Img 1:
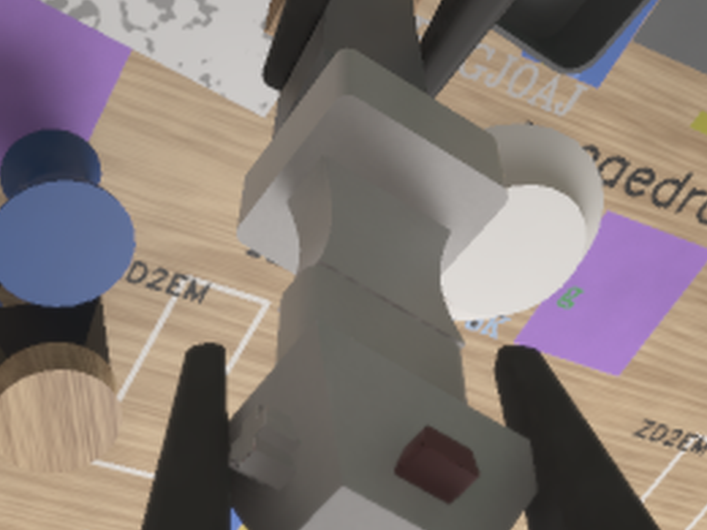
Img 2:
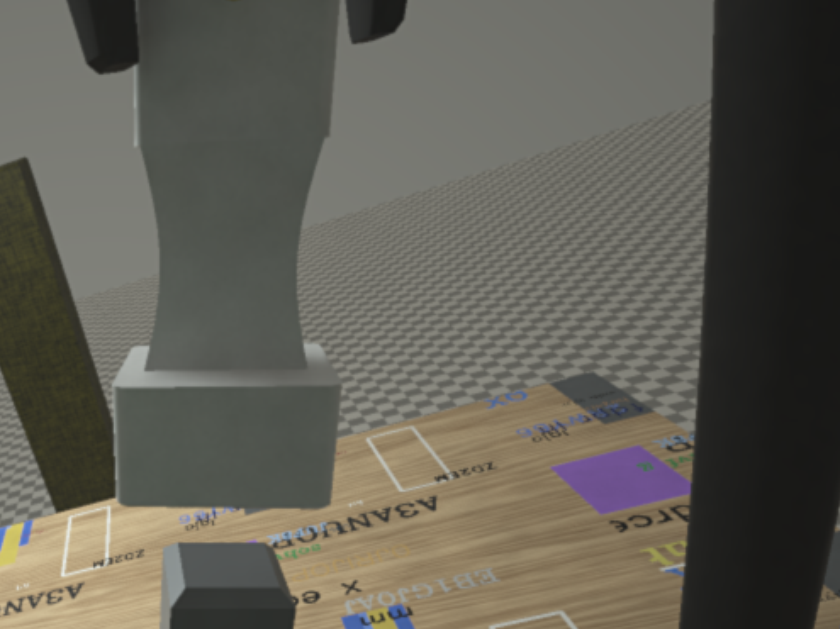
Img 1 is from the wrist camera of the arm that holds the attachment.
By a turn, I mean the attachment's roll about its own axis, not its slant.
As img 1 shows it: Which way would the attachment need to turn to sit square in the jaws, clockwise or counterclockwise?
Counterclockwise
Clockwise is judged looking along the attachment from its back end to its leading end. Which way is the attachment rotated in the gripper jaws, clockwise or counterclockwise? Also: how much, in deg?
Clockwise, 31 deg
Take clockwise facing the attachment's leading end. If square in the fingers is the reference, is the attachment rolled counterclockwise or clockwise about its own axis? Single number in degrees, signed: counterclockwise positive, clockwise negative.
31
